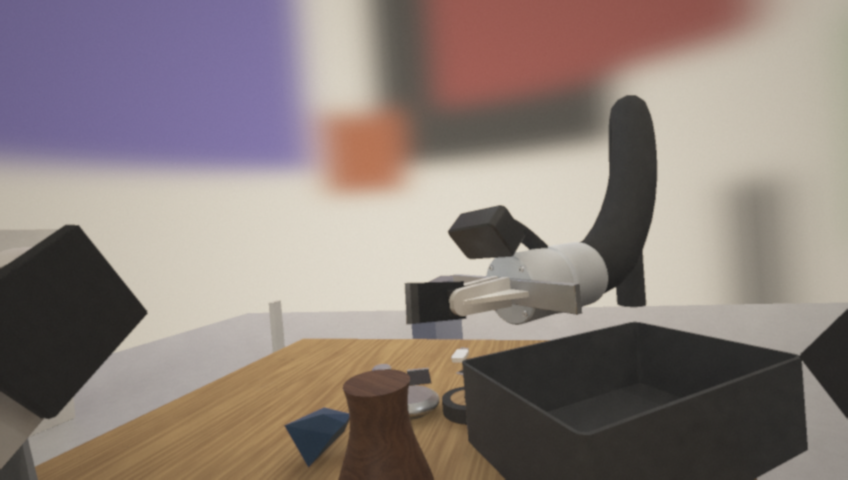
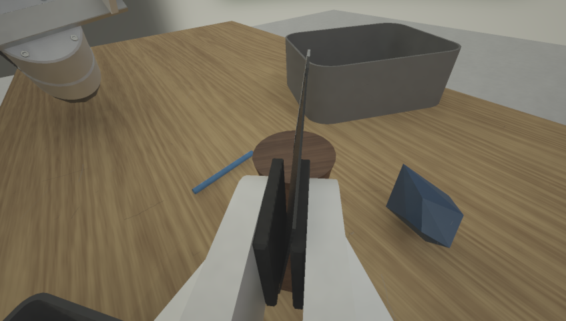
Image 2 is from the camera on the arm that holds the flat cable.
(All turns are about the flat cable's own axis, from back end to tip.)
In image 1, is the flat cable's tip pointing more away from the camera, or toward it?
Toward
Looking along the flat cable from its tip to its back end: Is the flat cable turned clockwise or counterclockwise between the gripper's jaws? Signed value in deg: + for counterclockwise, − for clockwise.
8
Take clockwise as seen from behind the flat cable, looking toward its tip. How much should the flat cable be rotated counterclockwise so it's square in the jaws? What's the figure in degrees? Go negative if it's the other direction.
8
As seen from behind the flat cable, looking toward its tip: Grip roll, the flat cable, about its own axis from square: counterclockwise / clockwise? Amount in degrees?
8° clockwise
